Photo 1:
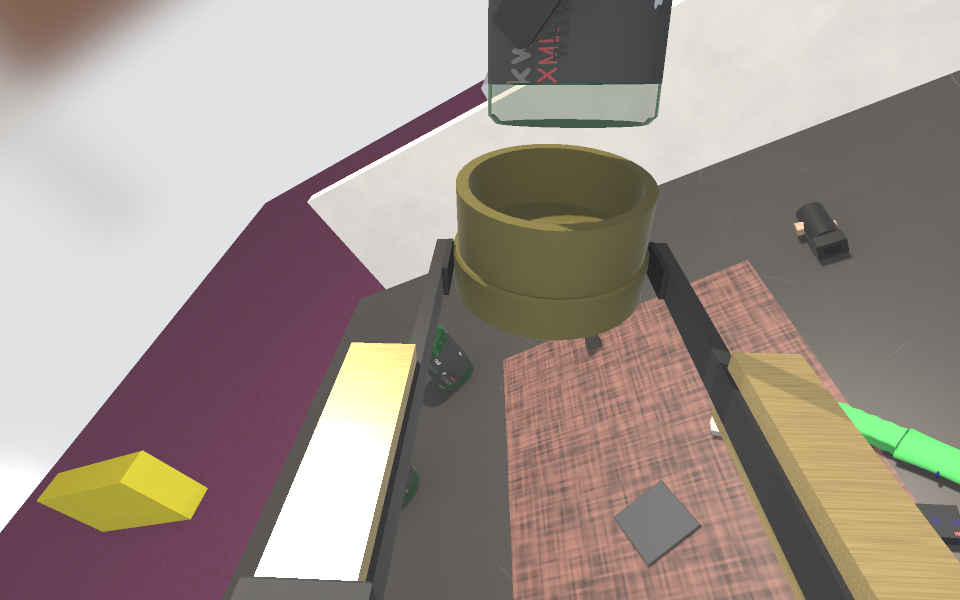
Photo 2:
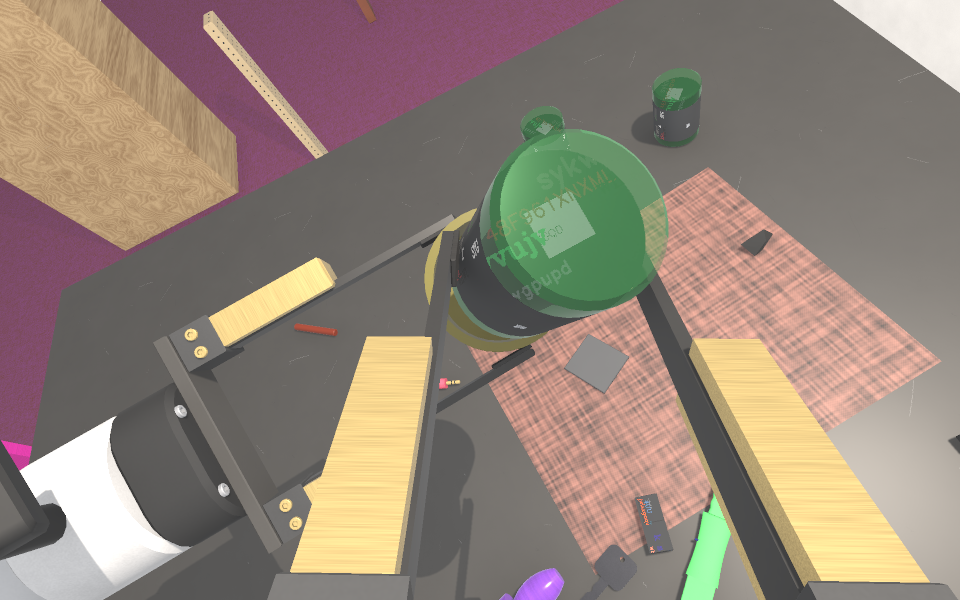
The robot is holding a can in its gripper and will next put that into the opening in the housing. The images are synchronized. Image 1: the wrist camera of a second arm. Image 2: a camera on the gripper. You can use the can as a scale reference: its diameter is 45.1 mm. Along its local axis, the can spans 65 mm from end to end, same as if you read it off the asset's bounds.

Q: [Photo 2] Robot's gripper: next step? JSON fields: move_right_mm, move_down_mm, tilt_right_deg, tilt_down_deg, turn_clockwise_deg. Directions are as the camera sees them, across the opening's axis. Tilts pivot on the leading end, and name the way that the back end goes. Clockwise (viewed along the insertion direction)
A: {"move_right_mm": -5.1, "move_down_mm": -0.6, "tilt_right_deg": -13, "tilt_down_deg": 8, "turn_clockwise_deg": 0}
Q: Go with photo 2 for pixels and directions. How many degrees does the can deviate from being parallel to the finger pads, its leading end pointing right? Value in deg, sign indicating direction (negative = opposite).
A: -13
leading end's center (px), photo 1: (570, 122)
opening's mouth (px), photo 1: (555, 180)
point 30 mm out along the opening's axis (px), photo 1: (565, 68)
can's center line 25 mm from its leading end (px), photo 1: (576, 19)
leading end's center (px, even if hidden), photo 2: (512, 276)
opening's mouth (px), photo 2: (497, 278)
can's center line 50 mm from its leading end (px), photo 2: (562, 234)
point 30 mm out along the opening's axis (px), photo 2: (498, 270)
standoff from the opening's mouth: 15 mm
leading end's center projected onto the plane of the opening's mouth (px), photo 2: (510, 279)
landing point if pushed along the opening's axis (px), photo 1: (565, 174)
